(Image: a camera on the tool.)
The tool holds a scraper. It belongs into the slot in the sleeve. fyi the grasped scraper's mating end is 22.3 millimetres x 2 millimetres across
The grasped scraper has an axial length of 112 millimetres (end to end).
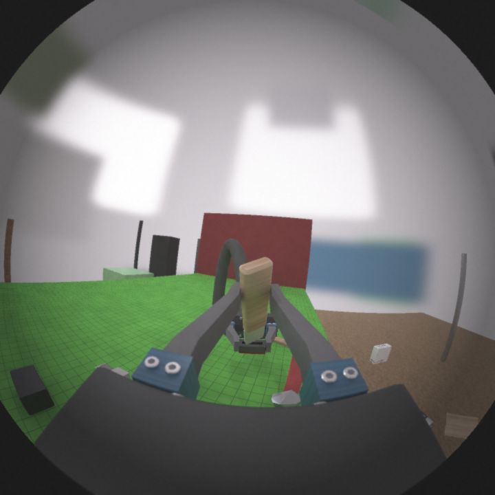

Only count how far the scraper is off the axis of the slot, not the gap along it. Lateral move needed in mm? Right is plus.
-1.9 mm

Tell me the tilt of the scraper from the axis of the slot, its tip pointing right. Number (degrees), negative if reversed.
0

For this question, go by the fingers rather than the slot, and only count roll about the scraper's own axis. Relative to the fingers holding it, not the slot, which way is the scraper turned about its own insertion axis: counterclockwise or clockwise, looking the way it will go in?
Counterclockwise

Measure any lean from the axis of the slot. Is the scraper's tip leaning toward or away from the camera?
It's leaning toward the camera.

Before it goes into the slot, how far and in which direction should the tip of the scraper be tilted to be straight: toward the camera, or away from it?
3° away from the camera

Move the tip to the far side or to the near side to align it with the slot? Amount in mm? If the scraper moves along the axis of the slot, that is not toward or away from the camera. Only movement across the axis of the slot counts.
far side, 1.4 mm

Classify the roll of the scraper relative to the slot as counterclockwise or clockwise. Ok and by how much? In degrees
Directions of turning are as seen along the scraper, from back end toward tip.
counterclockwise, 31°

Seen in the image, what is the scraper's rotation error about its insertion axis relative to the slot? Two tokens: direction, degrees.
anticlockwise 31

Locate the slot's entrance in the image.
(252, 343)

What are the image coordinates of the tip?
(254, 340)

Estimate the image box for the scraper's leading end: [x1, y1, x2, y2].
[245, 336, 262, 344]

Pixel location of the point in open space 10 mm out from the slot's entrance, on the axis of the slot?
(252, 339)

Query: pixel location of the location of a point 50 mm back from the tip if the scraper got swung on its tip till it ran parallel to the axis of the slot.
(255, 320)

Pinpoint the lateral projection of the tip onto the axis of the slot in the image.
(252, 339)

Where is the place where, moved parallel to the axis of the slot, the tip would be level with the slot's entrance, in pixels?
(253, 344)
